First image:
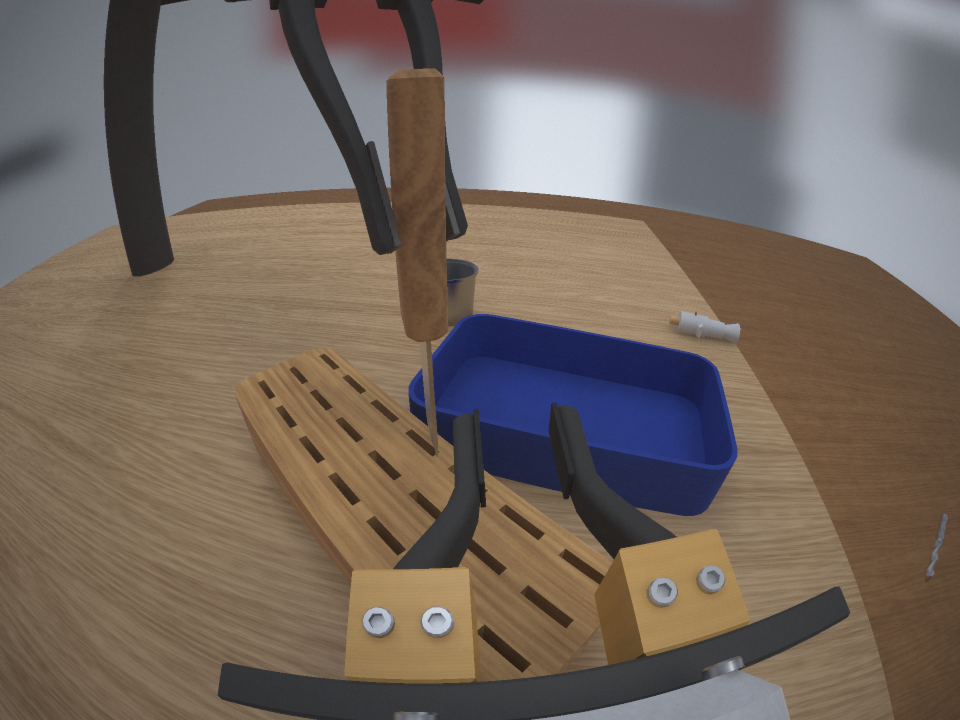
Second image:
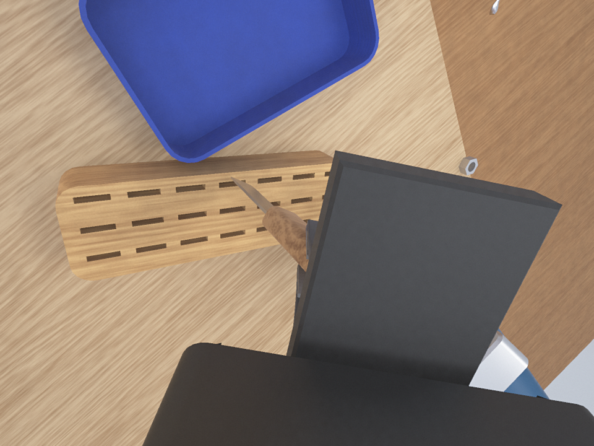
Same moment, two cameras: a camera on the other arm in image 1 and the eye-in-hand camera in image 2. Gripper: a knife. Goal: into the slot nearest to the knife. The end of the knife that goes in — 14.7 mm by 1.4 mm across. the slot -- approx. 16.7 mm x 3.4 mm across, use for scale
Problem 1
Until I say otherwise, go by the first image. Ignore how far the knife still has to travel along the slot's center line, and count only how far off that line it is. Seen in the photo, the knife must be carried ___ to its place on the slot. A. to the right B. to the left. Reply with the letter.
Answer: B
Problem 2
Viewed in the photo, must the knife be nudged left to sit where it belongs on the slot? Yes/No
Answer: Yes
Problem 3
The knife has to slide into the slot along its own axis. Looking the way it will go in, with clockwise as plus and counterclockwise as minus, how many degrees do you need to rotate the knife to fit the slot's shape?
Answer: -29°
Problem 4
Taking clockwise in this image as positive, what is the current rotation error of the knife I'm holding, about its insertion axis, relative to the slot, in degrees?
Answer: +29°
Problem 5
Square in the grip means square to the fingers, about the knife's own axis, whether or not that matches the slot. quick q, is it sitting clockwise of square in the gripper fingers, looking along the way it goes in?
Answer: yes
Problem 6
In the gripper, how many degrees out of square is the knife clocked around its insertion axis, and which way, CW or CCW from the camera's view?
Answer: 21° CW
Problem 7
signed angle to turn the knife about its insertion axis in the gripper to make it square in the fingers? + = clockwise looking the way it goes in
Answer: -21°
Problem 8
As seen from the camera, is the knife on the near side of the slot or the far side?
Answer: near
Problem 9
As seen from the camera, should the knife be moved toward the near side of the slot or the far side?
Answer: far
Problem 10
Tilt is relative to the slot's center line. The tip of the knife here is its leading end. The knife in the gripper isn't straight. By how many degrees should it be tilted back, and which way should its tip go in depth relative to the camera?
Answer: 3°, tip toward the camera
